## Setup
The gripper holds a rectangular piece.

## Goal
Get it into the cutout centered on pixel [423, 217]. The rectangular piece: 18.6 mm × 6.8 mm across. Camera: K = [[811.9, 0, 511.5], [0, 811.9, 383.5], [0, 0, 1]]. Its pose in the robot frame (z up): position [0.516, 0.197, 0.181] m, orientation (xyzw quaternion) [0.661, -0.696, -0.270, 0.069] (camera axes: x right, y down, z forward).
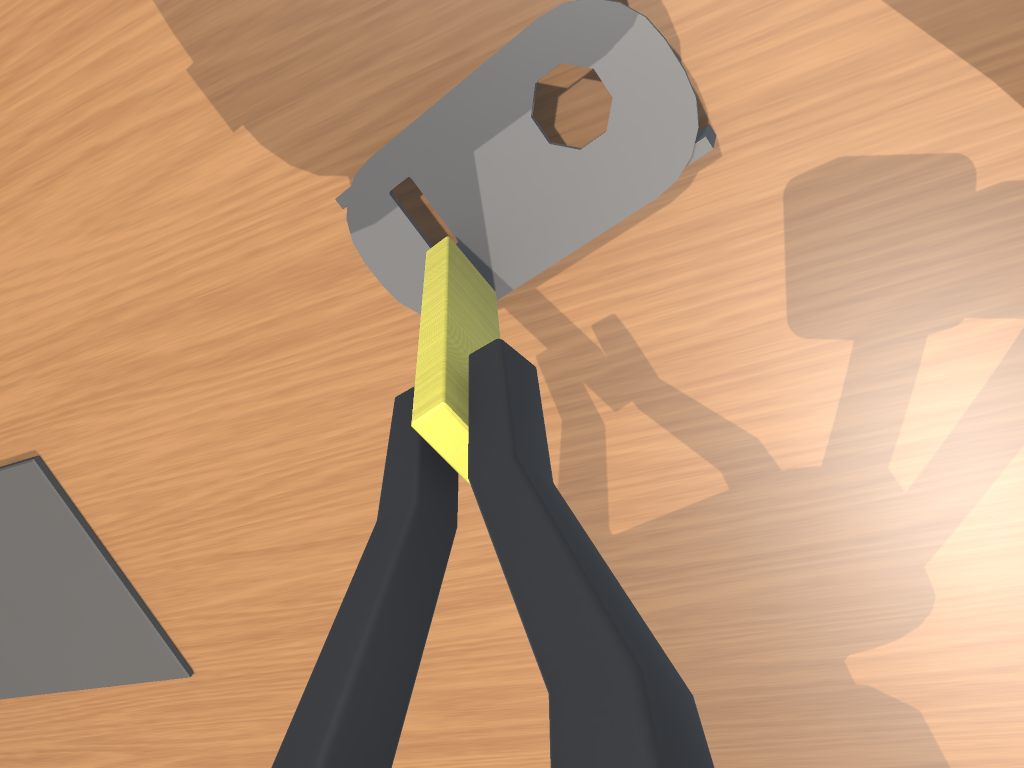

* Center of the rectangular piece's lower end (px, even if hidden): (461, 272)
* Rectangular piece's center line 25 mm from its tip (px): (462, 319)
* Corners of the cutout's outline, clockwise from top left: (388, 192), (409, 175), (459, 242), (437, 257)
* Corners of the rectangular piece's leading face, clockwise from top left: (427, 252), (447, 237), (494, 292), (474, 306)
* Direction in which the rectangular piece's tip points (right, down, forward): [-0.06, -0.51, 0.86]
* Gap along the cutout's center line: 2.7 mm
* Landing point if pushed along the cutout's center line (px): (465, 268)
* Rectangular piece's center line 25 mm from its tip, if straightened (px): (424, 314)
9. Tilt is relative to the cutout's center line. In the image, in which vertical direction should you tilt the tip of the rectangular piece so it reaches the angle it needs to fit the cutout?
Down
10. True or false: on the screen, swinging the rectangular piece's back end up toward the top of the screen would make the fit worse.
False
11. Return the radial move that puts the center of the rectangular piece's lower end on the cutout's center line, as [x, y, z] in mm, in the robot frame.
[12.8, 8.4, 0.0]
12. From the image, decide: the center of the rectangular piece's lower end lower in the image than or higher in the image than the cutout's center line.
Lower
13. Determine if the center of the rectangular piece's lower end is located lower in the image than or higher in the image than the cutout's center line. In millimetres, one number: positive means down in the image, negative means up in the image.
11.7
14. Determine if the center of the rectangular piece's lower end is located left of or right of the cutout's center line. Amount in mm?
9.9 mm right
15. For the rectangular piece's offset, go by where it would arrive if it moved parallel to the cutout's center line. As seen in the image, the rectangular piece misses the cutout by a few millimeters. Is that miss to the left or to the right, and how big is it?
To the right, 9.9 mm
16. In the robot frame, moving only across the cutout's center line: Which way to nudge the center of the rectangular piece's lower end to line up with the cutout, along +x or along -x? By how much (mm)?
12.8 mm +x
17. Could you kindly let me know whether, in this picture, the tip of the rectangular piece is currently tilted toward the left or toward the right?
The tip is tilted toward the left.
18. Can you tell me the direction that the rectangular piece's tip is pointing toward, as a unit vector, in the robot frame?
[0.07, 0.31, -0.95]
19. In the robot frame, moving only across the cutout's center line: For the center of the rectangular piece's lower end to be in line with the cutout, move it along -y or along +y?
+y
